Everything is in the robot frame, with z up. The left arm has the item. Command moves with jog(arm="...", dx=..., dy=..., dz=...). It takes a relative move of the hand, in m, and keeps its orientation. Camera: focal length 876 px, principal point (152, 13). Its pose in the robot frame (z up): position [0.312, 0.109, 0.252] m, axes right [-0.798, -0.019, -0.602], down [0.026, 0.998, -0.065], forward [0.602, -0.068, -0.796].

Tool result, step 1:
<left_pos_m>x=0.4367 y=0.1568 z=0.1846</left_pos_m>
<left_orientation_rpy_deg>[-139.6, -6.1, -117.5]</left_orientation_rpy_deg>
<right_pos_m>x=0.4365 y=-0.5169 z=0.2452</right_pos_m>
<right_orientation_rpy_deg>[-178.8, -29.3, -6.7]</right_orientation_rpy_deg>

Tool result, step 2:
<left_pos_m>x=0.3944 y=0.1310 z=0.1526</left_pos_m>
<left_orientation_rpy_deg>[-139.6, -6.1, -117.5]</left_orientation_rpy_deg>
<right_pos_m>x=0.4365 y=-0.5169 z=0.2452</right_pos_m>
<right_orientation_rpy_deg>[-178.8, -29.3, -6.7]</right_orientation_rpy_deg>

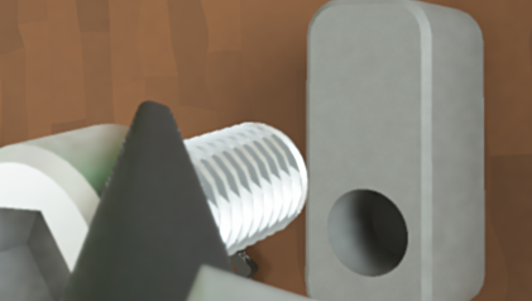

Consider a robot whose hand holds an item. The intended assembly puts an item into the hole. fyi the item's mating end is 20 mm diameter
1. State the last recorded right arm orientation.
[-178.8, -29.3, -6.7]
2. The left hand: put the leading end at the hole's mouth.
jog(arm="left", dx=0.0096, dy=0.0203, dz=-0.0689)
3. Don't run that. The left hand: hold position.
jog(arm="left", dx=0.0000, dy=0.0000, dz=0.0000)
